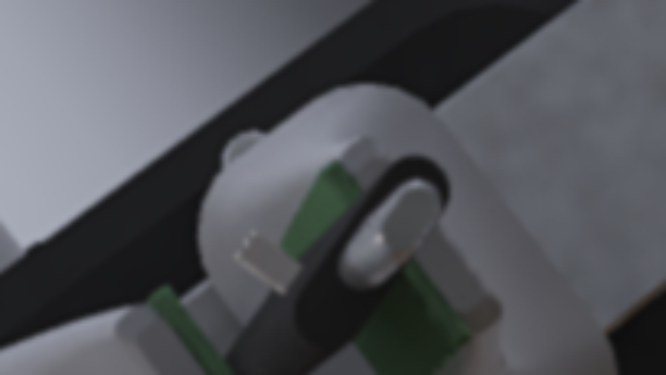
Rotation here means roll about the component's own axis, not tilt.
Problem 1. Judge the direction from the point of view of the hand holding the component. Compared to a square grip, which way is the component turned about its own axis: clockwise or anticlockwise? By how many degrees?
Clockwise, 17°
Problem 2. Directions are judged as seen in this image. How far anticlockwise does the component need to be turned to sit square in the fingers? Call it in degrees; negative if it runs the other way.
-17
